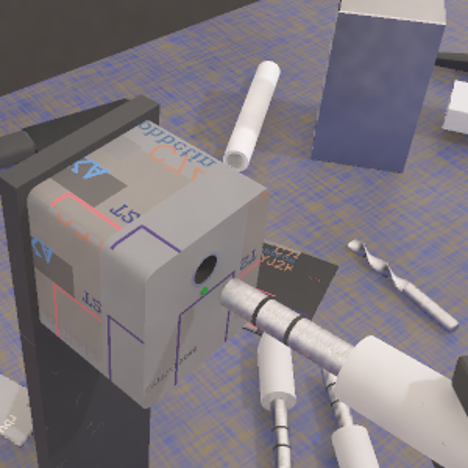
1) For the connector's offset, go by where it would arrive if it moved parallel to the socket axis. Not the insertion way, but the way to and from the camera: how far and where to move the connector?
1 mm closer to the camera
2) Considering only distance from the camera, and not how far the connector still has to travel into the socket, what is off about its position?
It is too far from the camera
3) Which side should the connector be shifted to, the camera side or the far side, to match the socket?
The camera side, 1 mm.
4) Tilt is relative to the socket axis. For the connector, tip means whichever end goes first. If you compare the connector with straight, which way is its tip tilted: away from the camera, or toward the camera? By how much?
Away from the camera, 4.4 degrees
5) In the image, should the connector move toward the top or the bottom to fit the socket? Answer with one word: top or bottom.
top
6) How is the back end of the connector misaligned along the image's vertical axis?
Tilted up
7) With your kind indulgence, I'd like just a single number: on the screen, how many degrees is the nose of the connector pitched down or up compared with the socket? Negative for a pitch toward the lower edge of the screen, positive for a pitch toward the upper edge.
-2.8°
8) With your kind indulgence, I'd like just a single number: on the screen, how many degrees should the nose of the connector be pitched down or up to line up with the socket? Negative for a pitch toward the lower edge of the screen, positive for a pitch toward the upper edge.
+2.8°
